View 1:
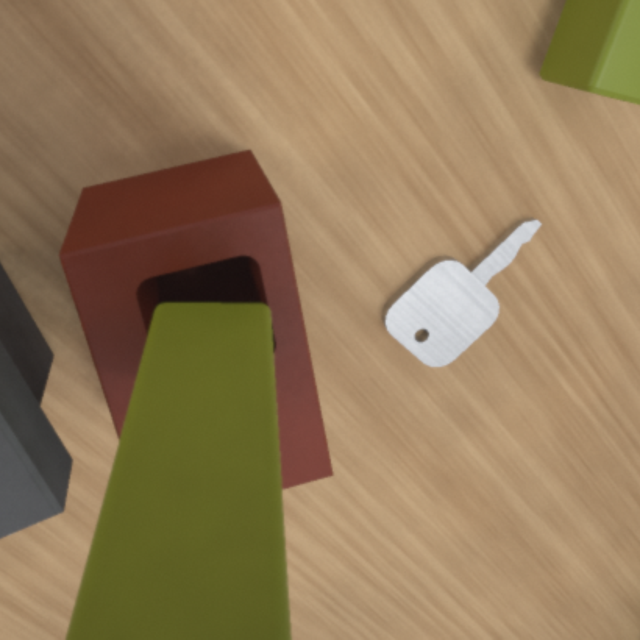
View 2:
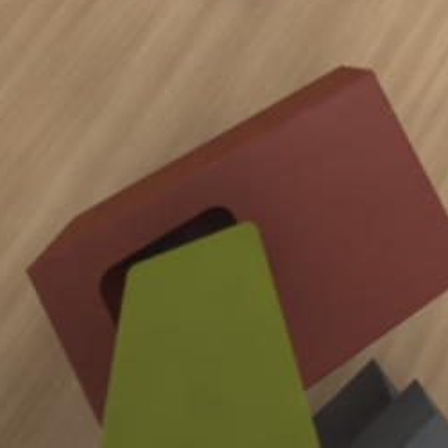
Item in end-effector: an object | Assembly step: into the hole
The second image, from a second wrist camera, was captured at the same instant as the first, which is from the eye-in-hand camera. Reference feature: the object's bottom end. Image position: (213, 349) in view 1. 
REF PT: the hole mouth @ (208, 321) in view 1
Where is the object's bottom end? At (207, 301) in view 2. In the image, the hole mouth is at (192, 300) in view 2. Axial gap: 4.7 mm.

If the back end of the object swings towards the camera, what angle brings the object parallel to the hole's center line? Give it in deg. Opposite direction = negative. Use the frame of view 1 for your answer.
0.6

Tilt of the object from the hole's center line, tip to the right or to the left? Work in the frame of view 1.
Right

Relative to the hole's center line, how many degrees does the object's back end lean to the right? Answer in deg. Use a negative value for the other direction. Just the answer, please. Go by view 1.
-8.4

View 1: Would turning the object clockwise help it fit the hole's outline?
No.

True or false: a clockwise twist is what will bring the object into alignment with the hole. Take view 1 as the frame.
False

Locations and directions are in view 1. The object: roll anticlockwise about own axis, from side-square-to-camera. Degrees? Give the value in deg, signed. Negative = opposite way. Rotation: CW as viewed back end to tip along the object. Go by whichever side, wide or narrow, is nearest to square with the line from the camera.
5.3

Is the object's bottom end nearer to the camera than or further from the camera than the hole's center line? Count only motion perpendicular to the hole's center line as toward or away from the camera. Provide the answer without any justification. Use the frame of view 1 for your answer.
Further

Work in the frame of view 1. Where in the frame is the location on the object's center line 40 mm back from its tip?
(193, 569)

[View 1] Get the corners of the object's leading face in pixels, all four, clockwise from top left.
(162, 305), (263, 305), (262, 390), (166, 390)

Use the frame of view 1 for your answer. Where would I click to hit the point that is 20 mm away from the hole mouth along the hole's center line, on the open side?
(219, 392)

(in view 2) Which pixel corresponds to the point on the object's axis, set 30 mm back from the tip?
(218, 433)

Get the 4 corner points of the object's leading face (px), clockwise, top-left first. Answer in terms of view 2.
(134, 269), (248, 225), (277, 331), (164, 380)

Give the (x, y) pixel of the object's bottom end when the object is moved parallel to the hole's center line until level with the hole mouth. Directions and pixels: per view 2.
(208, 290)

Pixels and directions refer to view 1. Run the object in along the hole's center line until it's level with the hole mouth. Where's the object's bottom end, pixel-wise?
(211, 334)

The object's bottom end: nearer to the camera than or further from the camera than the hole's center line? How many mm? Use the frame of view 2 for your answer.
Nearer, 1.4 mm

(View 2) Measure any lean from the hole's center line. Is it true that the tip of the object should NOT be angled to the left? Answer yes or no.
yes

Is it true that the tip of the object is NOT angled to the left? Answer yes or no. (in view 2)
no
